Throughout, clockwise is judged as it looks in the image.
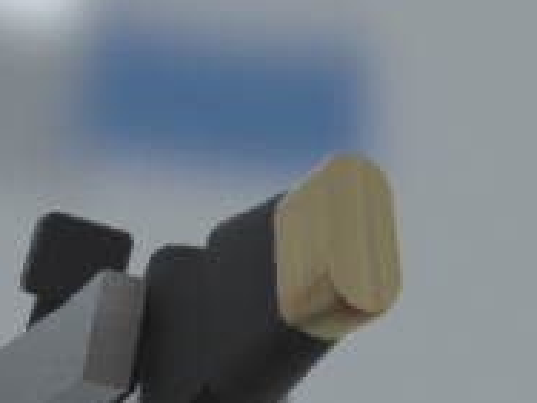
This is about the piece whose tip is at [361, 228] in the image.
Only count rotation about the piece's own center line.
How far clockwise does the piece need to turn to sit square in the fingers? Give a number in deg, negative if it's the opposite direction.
8

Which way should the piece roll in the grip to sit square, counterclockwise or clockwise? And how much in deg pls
Clockwise, 8 degrees
